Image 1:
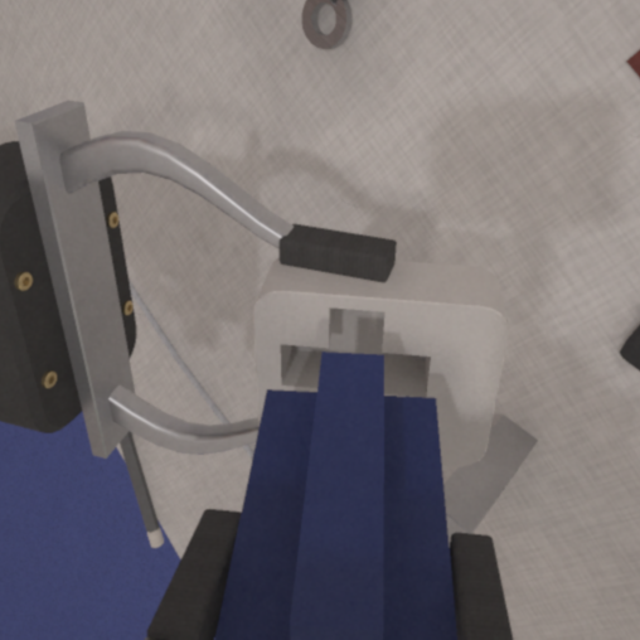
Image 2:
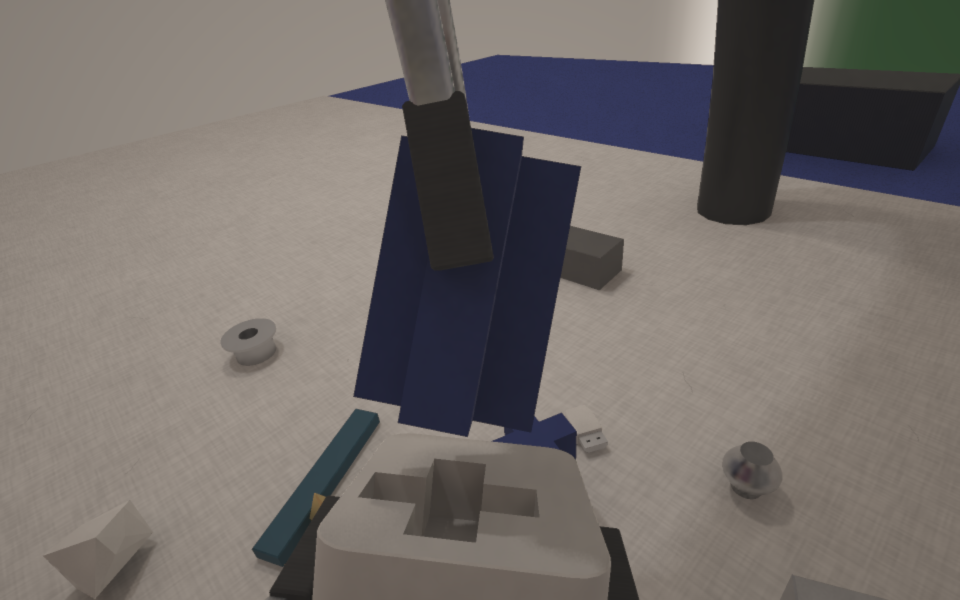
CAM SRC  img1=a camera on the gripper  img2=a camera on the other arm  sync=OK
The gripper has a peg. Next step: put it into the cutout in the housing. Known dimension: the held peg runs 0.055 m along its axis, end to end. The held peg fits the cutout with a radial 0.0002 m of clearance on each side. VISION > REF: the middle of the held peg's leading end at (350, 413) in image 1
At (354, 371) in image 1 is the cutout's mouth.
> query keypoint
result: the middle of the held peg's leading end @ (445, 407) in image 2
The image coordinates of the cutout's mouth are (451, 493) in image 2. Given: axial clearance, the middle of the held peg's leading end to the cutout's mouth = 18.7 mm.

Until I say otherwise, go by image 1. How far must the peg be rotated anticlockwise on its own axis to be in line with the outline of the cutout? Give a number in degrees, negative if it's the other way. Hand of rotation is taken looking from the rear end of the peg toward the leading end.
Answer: 0
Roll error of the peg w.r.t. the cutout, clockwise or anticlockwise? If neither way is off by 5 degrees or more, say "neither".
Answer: neither
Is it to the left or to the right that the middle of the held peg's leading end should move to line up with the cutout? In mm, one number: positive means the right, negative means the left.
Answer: -0.4
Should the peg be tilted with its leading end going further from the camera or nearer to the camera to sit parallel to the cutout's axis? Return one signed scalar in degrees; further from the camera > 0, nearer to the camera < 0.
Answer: 5
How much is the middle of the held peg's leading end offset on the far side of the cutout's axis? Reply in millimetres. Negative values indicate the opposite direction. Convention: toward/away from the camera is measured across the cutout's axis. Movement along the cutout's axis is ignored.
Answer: -3.1
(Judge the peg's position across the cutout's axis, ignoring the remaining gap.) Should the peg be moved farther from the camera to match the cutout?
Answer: Yes
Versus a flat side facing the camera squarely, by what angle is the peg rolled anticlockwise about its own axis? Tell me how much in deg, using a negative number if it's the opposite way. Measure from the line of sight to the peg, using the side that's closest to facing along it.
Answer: 1
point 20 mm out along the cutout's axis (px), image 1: (346, 427)
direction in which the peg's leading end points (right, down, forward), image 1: [0.04, -0.58, 0.82]
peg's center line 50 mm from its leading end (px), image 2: (486, 183)
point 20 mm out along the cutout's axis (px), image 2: (459, 404)
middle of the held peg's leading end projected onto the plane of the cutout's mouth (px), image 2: (438, 490)
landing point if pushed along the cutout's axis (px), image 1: (357, 362)
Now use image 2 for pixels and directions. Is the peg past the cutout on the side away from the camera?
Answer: Yes
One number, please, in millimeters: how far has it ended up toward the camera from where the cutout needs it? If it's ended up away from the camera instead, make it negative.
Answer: -0.9 mm
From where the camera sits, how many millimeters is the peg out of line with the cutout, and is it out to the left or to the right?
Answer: 3.0 mm, to the left
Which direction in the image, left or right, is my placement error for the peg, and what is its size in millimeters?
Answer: Left, 3.0 mm
